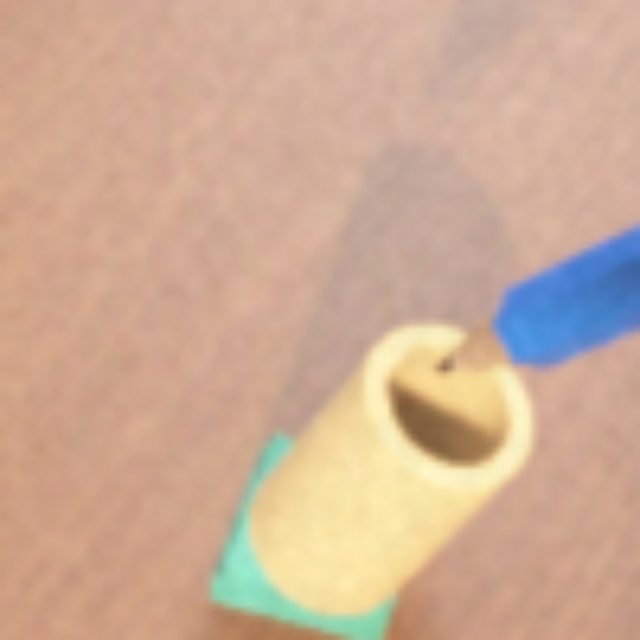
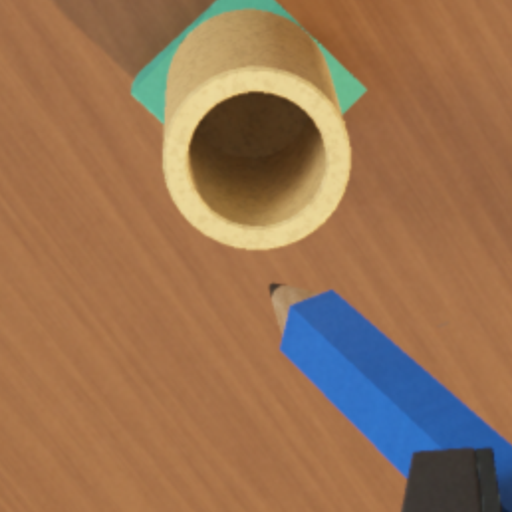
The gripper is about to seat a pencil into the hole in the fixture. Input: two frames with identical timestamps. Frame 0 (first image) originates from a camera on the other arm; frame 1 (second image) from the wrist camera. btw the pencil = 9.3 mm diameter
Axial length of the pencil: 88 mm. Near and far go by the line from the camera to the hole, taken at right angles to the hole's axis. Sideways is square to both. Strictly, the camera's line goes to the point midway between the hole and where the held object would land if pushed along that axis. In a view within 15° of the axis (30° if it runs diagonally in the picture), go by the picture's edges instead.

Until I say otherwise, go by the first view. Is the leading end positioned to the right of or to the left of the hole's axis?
left
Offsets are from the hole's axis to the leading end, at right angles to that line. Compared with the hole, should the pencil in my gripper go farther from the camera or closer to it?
It should go farther from the camera.
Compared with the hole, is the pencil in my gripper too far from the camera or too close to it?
It's too close to the camera.
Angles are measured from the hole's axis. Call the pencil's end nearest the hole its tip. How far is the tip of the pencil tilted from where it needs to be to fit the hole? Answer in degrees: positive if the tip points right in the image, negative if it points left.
-14°
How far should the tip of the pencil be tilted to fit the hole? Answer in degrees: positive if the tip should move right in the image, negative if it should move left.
+14°
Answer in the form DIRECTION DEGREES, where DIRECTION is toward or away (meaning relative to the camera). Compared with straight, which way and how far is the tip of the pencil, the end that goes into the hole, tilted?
away 6
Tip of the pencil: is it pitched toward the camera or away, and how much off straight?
Away, 6°
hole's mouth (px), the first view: (450,405)
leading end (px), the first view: (439,369)
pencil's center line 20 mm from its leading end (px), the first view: (550,318)
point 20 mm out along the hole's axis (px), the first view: (534,314)
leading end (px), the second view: (272,286)
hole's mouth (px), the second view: (257,160)
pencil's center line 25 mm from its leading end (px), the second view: (350,359)
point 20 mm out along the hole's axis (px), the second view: (262,210)
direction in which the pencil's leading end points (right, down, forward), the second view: [-0.36, -0.34, 0.87]
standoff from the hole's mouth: 0.014 m
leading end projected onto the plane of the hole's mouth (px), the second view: (268,247)
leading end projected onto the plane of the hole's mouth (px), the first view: (382,432)
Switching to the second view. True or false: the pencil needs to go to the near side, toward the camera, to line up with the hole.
True
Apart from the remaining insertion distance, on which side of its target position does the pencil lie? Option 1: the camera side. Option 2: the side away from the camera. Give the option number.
2
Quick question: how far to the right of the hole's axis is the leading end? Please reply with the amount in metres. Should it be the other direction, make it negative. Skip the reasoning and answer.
0.000
